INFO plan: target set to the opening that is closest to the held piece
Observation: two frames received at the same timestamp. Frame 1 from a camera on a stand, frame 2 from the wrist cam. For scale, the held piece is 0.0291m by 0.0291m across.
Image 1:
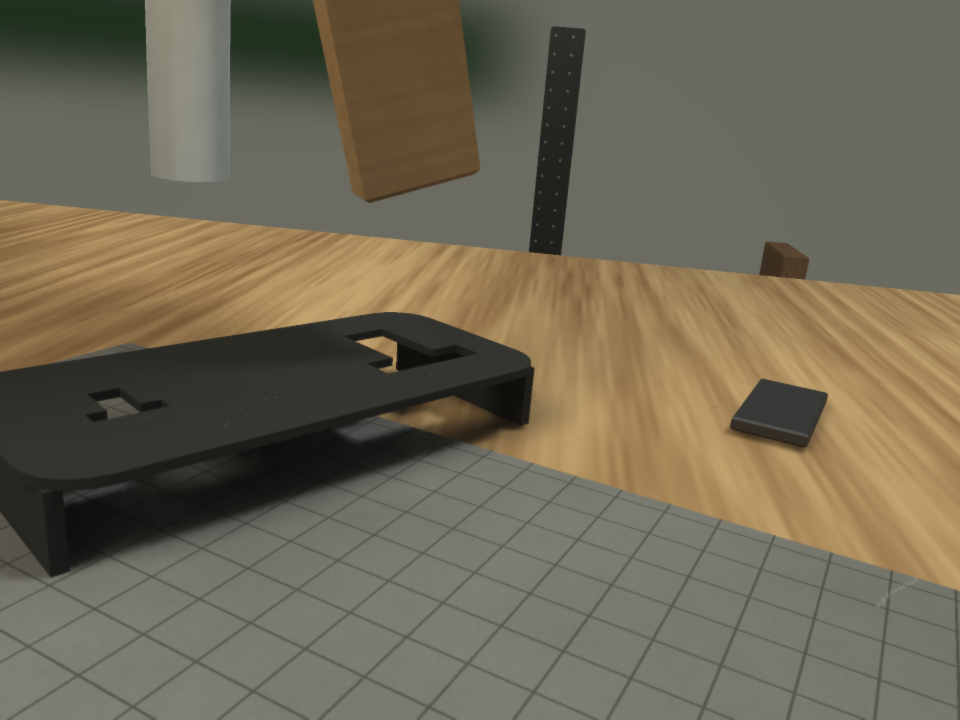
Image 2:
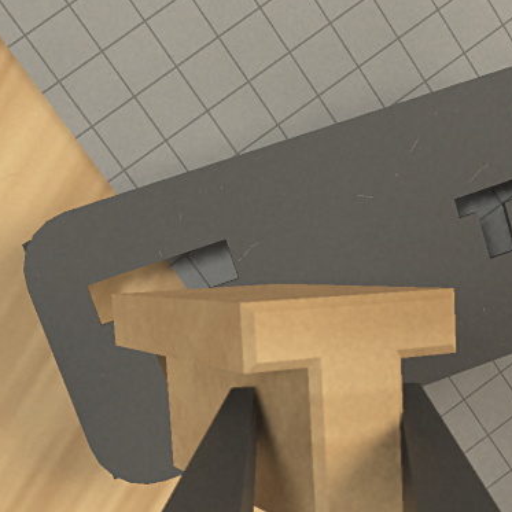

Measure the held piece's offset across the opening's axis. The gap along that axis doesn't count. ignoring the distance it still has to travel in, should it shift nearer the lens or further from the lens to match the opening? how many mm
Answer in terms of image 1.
nearer the lens, 1.8 mm

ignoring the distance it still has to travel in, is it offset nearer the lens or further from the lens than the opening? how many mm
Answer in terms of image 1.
further from the lens, 1.8 mm

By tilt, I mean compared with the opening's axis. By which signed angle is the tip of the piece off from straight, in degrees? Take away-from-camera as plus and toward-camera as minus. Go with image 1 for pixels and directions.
+9°

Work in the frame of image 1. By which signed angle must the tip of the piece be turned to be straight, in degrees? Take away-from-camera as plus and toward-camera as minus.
-9°

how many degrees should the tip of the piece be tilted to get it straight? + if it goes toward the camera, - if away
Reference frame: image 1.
+9°

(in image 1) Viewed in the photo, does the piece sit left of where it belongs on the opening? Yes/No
Yes

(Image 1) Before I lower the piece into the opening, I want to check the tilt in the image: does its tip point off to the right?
Yes

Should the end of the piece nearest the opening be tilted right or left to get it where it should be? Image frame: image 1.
left

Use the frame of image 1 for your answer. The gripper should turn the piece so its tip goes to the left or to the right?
So the tip goes to the left.
